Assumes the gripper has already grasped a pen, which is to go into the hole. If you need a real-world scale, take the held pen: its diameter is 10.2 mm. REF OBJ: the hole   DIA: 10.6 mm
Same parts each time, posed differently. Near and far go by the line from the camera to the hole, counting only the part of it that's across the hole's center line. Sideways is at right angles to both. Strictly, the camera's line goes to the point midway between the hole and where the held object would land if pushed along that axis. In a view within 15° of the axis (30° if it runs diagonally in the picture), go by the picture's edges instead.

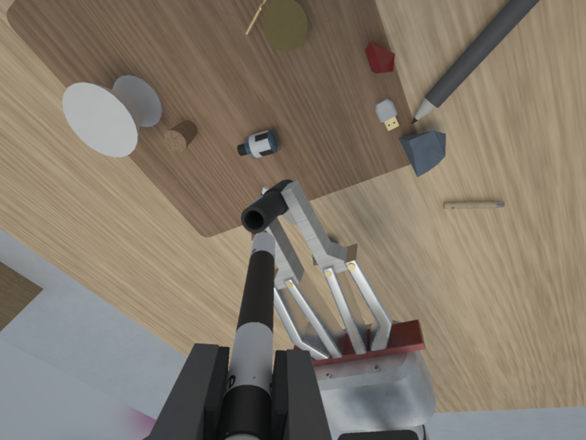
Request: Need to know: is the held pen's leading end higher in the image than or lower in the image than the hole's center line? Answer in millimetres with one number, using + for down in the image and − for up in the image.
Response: 8
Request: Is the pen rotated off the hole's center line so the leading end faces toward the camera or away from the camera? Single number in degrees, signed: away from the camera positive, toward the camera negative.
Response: 12.4
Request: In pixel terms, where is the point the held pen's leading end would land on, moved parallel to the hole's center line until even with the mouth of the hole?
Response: (266, 230)
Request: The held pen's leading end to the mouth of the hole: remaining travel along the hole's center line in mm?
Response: 1 mm

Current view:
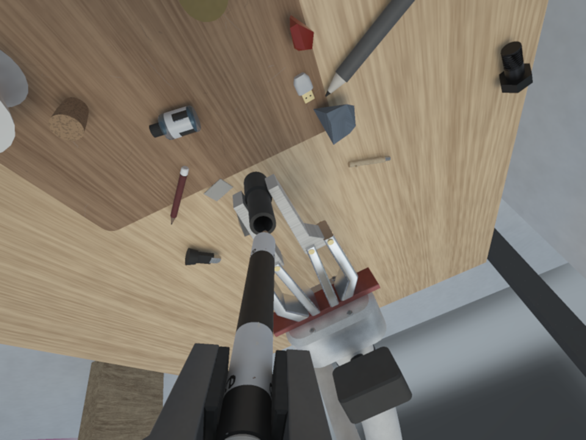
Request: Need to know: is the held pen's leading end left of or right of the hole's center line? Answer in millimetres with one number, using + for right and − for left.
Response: 1
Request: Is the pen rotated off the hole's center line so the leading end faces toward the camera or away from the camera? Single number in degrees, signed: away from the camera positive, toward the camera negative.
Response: 8.7
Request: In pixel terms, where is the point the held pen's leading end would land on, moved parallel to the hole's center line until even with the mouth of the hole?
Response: (263, 221)
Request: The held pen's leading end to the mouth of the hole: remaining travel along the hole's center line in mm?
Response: 10 mm

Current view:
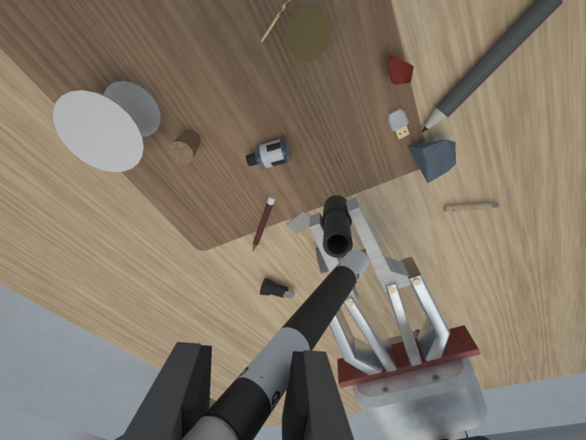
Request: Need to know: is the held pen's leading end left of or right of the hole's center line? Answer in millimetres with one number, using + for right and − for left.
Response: 13
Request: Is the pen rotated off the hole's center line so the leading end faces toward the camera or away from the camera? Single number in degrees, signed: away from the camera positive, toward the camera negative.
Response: 6.5
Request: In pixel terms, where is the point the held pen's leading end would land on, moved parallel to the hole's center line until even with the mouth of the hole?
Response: (364, 249)
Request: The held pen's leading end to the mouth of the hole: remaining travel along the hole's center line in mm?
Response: 1 mm

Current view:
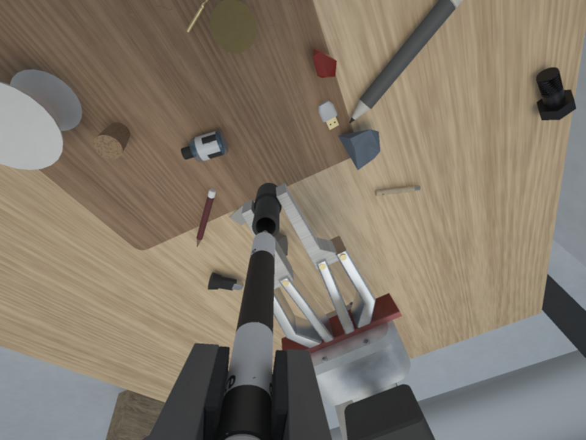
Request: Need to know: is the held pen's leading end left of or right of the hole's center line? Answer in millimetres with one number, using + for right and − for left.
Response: 0
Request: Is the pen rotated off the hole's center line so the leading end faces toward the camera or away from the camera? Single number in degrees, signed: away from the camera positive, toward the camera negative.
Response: 0.0
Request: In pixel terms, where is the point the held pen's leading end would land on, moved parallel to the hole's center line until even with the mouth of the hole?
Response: (265, 226)
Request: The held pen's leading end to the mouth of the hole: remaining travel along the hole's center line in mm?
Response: 6 mm

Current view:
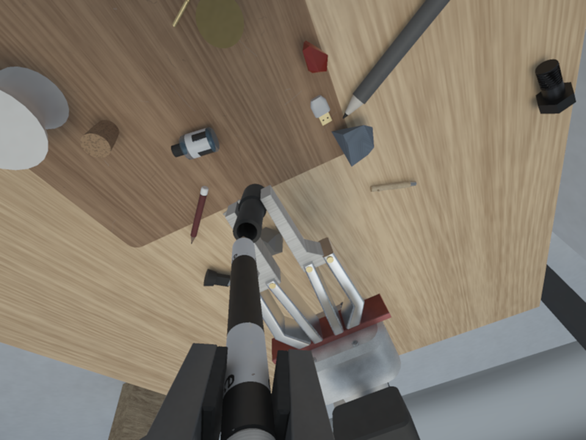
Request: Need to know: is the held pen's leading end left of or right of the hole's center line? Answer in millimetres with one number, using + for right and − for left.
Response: -1
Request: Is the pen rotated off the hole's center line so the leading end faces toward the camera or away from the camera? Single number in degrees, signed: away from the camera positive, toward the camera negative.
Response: 5.4
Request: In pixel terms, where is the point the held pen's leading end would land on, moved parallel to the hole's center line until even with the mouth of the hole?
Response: (243, 234)
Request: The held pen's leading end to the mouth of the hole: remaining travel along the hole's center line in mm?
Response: 3 mm

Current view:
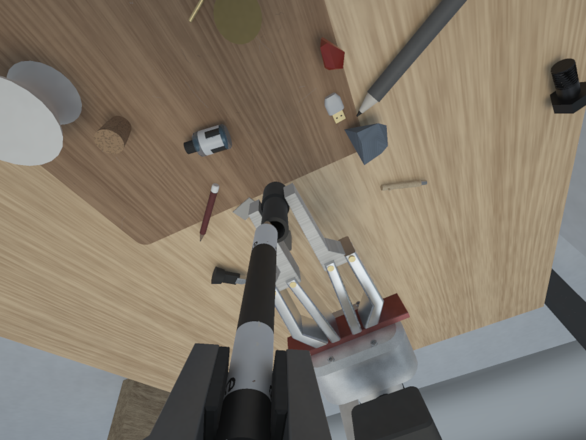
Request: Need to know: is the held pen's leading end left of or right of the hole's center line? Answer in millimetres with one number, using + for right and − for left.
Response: -4
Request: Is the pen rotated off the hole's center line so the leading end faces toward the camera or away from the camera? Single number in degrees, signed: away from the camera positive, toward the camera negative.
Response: -1.7
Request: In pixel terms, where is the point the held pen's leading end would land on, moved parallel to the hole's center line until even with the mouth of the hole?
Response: (267, 221)
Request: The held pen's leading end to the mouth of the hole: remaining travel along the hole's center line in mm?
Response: 0 mm

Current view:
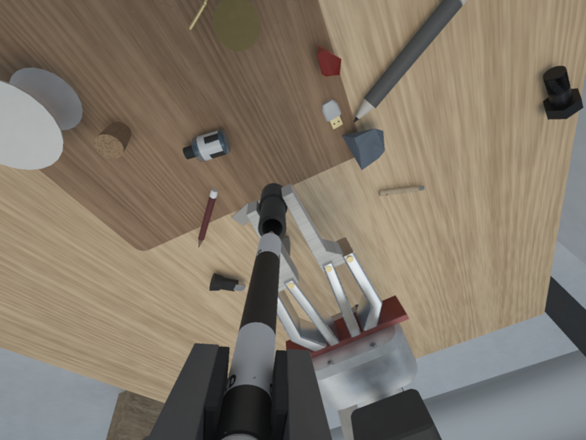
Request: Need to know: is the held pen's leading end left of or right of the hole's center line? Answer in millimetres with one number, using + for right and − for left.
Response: 0
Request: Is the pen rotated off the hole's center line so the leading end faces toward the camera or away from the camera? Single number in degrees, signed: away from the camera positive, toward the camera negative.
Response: 0.2
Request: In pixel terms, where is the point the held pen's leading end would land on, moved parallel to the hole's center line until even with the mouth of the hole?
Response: (271, 230)
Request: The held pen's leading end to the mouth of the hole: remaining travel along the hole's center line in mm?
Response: 1 mm

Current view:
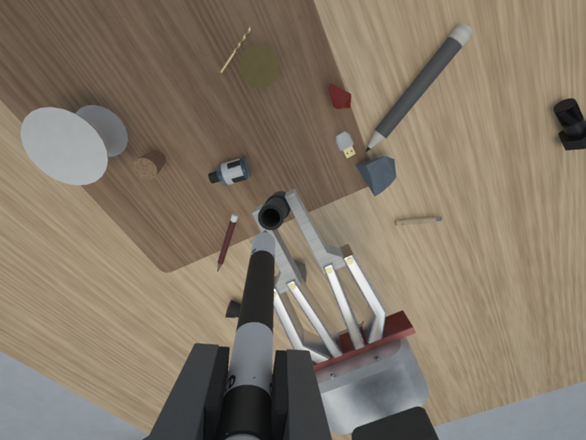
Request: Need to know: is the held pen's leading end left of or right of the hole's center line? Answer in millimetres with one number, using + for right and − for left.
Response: -1
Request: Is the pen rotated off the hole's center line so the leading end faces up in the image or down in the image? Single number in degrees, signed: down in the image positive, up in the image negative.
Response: -9.6
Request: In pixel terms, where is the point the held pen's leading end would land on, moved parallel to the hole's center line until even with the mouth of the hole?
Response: (269, 224)
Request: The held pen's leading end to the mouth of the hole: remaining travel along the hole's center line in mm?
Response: Unclear when looking along the axis: probably 6 to 23 mm. A look from the side would settle it.
